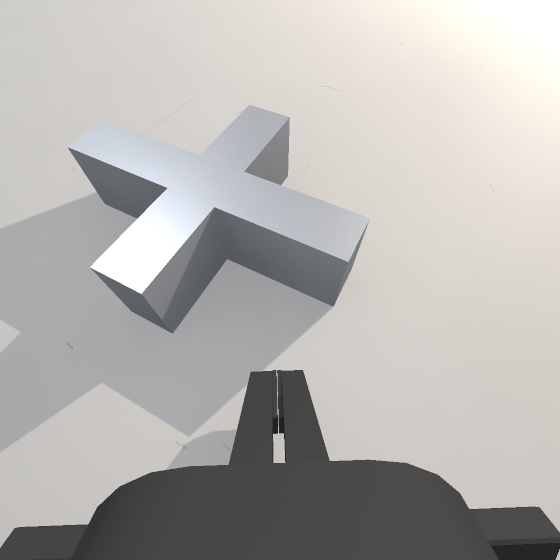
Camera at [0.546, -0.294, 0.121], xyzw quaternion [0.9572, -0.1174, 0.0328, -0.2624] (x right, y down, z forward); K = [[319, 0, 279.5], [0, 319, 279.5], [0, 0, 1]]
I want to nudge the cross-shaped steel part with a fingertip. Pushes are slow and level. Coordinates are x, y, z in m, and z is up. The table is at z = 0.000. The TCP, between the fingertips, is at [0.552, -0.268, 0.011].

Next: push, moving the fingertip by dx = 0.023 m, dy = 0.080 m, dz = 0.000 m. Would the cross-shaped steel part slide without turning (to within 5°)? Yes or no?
No

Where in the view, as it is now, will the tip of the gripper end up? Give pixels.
[283, 197]

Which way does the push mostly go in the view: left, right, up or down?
up

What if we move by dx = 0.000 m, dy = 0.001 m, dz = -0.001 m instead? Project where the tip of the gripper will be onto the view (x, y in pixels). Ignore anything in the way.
[276, 374]

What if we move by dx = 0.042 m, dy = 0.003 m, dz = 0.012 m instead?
[398, 328]
